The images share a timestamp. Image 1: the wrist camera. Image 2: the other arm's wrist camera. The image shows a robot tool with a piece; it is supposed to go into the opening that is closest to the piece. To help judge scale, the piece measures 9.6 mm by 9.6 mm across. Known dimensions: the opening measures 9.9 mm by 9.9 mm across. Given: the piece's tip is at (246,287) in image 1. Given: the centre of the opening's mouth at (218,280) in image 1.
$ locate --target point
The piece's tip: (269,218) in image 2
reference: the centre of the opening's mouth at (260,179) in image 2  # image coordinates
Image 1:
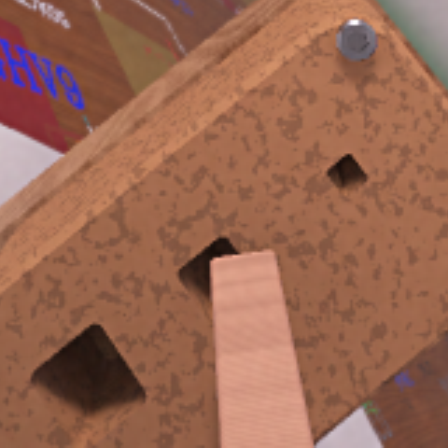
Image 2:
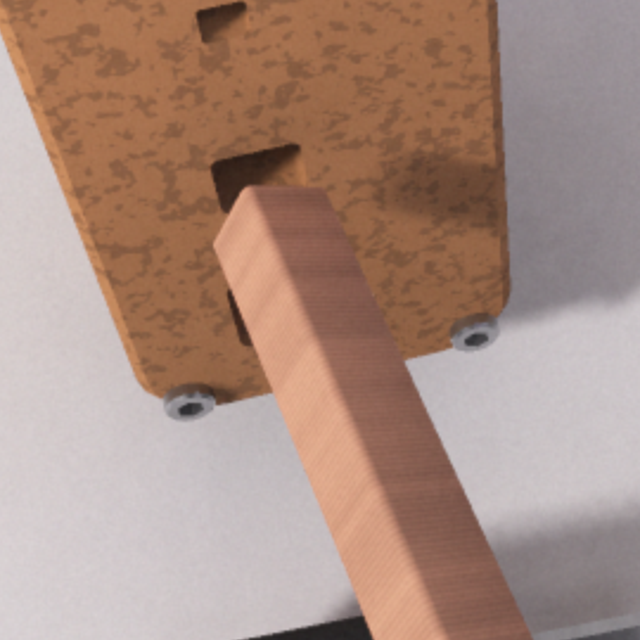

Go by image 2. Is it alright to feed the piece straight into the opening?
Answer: Not yet. Tilt the piece's rear end 8° to the left, pivoting on its tip. Turn it 31° anticlockwise, as seen from its rear end. Shift the piece 5.8 mm further from the camera. Then push it straight in.
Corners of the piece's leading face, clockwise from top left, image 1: (209,258), (275,249), (283,316), (217,326)
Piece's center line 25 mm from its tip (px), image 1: (264,428)
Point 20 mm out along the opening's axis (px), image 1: (210,359)
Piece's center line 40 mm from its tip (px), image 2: (412,546)
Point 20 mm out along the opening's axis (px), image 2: (297,332)
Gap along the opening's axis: 9.5 mm
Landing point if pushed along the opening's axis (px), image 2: (252,147)
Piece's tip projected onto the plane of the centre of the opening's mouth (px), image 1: (247,256)
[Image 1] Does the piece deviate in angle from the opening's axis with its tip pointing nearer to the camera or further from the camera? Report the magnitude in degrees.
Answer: Nearer, 5°
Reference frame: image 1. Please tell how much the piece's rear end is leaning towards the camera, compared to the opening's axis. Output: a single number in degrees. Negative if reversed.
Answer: -5
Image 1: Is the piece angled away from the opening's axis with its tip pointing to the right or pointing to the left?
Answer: Left
